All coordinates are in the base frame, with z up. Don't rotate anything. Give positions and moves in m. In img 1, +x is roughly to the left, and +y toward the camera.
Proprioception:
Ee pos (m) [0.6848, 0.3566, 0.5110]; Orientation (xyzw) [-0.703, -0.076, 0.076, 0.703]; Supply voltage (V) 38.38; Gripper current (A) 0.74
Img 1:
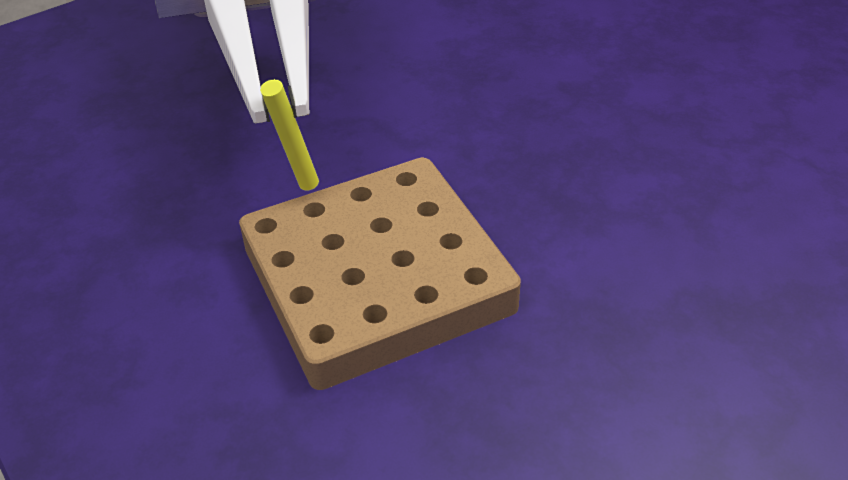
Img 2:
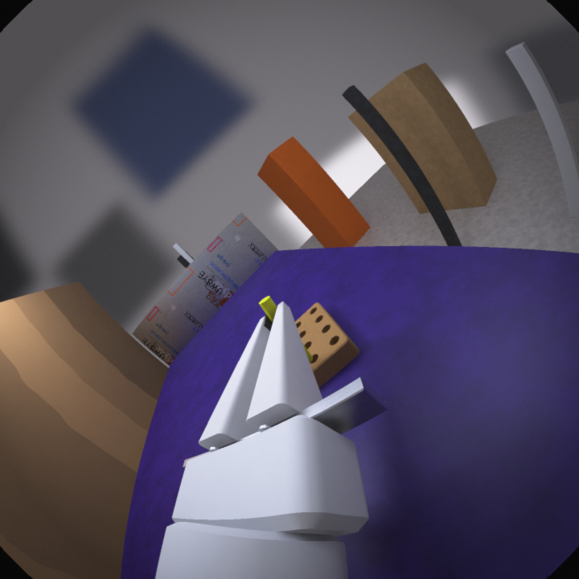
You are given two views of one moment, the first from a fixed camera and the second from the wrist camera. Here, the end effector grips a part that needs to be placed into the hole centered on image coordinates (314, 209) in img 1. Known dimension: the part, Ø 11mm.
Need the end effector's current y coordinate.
0.3566 m
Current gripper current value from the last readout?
0.74 A
